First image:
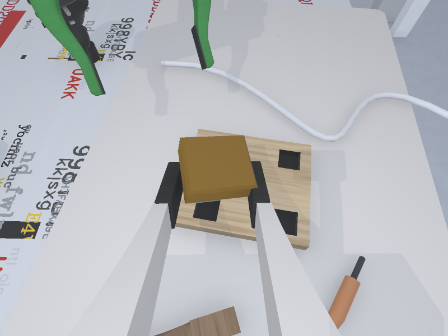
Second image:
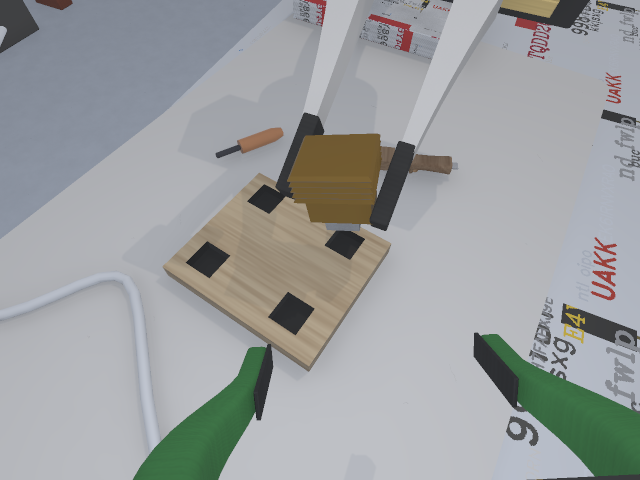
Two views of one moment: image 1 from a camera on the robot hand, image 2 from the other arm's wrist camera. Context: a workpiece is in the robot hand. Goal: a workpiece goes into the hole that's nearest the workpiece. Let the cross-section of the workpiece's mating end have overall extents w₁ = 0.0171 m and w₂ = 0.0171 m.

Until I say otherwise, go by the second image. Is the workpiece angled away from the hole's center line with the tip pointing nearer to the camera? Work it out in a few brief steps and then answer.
Tip at [345, 219]
30 mm back along its center line: [338, 173]
If it were straight, that would be at [351, 179]
The difference has a component of 5.1 px further from the camera
At about 1.62 px/mm, that's 5.1 / 1.62 = 3.1 mm
Its back end leans asin(3.1 / 30) = 6° that way, so its tip points nearer to the camera
Answer: yes

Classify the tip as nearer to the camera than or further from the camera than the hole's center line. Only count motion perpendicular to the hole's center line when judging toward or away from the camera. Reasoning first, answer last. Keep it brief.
The second image: tip at [345, 219], hole at [344, 242]
The first image: tip at [205, 189], hole at [206, 208]
Let g be the gap along the axis, d the offset away from the second image's camera, and s the offset to the right in the second image
s ≈ -1.3 mm
In the second image it looks 11.9 mm out along the axis: 0.55 g + 0.83 d = 11.9
In the first image it looks 11.9 mm out along the axis: 0.36 g - 0.93 d - 0.06 s = 11.9
Solving: g = 25.8 mm, d = -2.7 mm
Answer: nearer

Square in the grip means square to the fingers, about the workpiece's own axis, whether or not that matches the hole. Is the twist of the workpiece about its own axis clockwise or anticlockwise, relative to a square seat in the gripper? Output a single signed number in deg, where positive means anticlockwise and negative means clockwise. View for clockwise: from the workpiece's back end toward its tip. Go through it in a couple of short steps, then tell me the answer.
Across its tip, its midline runs from [330, 218] to [361, 219]
Square in the fingers, that would run from [331, 216] to [360, 221]
So it's rolled about 11° anticlockwise
Answer: 11

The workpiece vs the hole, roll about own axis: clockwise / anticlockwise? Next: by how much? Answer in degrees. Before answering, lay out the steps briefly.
Across its tip, its midline runs from [330, 218] to [361, 219]
Matched to the hole, that would run from [332, 214] to [359, 223]
So it's rolled about 22° anticlockwise
Answer: 22 degrees anticlockwise

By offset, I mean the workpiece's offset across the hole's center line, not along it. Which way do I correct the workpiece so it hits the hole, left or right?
right

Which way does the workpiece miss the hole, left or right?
left
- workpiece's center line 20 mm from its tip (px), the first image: [211, 177]
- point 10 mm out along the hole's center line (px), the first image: [206, 203]
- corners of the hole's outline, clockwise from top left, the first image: [198, 195], [220, 199], [216, 221], [192, 217]
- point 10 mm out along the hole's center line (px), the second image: [346, 232]
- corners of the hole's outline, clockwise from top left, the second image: [340, 225], [365, 238], [350, 260], [324, 245]
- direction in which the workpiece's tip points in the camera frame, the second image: [0.17, 0.63, 0.75]
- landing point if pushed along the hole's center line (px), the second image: [342, 245]
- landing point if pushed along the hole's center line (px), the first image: [207, 204]

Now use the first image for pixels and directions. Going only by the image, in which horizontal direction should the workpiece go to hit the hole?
Leftward

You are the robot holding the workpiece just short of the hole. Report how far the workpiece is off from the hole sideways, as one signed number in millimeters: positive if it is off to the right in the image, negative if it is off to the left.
+1.1 mm
